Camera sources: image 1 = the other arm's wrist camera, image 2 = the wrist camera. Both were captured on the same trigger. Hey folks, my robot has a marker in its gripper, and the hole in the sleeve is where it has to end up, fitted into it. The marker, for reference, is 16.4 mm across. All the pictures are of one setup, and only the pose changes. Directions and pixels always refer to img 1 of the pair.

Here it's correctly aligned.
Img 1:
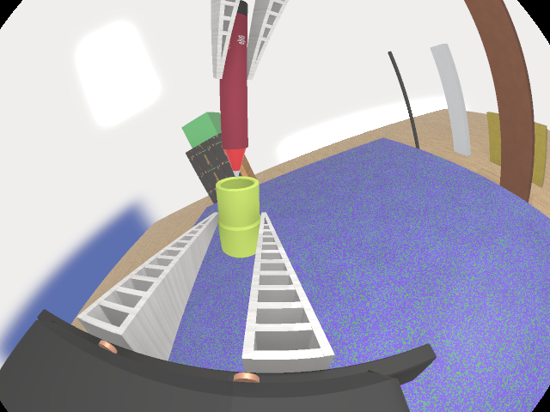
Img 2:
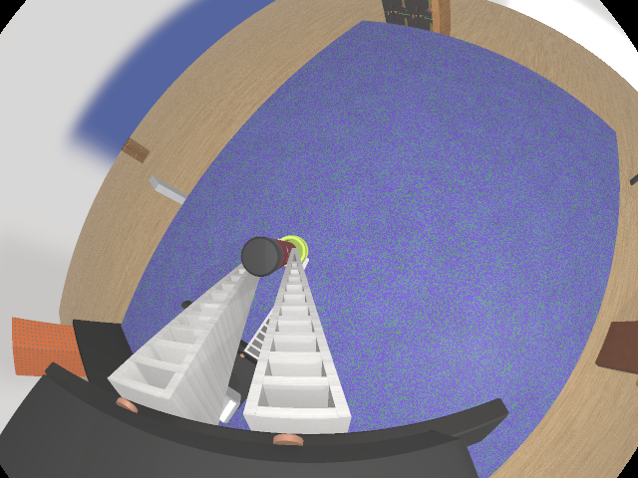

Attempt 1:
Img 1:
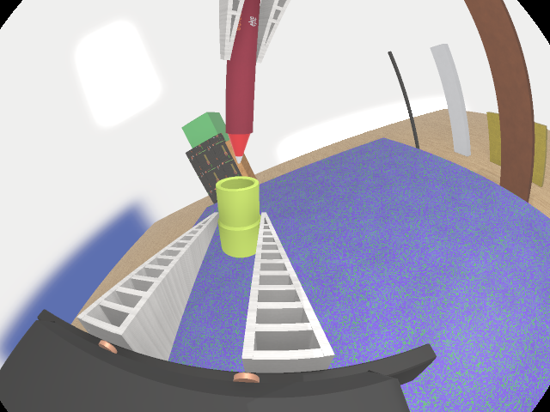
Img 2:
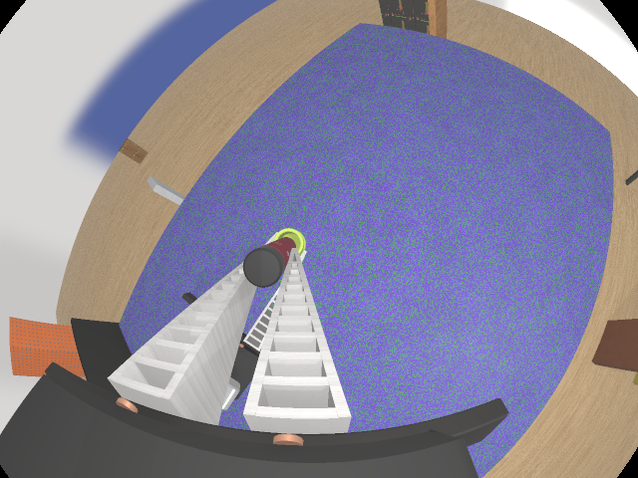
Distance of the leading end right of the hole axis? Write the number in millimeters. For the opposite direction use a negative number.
1.9

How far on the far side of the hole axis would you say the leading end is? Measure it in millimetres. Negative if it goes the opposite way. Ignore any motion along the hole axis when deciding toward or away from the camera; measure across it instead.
-1.5

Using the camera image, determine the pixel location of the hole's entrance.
(237, 182)

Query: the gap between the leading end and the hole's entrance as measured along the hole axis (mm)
13.5 mm

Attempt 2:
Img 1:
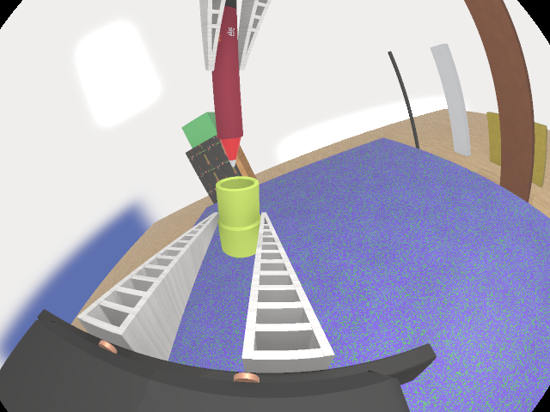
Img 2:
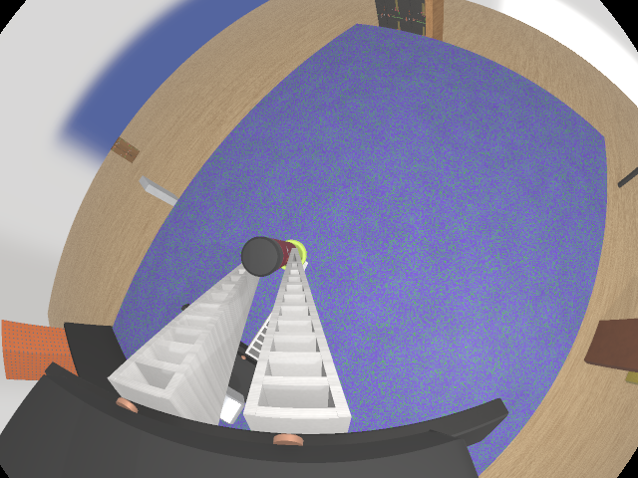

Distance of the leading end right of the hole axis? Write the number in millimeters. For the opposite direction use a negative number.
-1.8

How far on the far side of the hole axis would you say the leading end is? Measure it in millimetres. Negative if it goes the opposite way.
3.5

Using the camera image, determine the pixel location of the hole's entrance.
(237, 182)

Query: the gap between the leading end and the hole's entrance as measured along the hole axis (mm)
10.0 mm

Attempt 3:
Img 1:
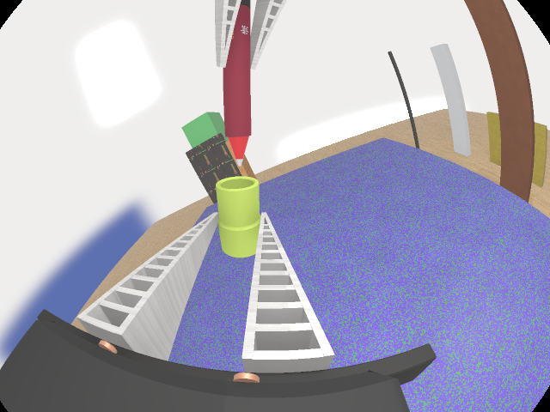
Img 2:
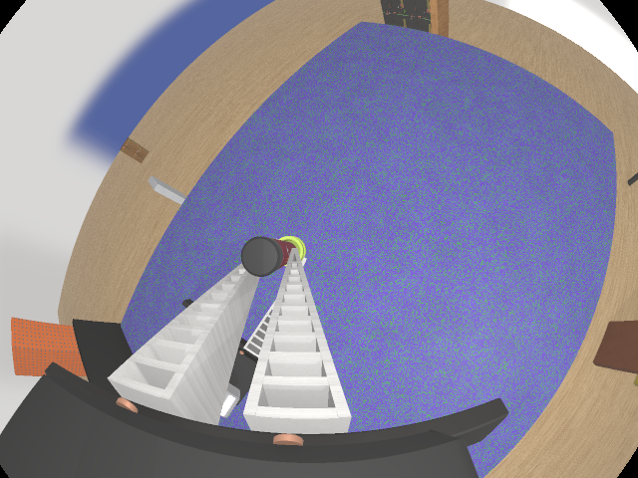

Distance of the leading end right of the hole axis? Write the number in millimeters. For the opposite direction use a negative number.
2.3

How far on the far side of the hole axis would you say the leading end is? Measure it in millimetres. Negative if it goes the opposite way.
1.1

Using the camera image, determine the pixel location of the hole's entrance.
(237, 182)

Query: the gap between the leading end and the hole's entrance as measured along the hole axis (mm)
10.8 mm
